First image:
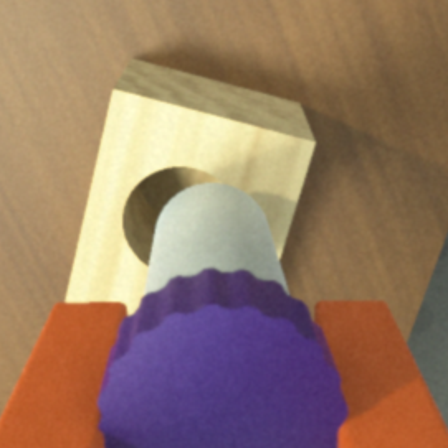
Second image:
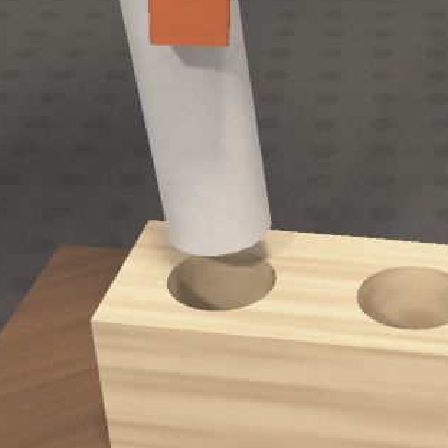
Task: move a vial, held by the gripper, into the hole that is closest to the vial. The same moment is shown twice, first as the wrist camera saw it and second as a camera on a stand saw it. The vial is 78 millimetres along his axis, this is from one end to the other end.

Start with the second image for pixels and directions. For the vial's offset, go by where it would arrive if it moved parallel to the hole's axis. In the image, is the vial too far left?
No

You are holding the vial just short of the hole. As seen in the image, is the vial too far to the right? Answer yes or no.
Yes

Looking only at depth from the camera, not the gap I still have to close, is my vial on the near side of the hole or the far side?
It's on the far side.

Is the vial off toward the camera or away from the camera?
away from the camera

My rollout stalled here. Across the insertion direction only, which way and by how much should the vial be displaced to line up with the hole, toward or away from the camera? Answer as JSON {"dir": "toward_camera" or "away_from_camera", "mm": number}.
{"dir": "toward_camera", "mm": 6.1}

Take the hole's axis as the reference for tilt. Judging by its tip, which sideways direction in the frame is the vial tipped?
Right

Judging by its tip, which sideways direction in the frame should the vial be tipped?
Left
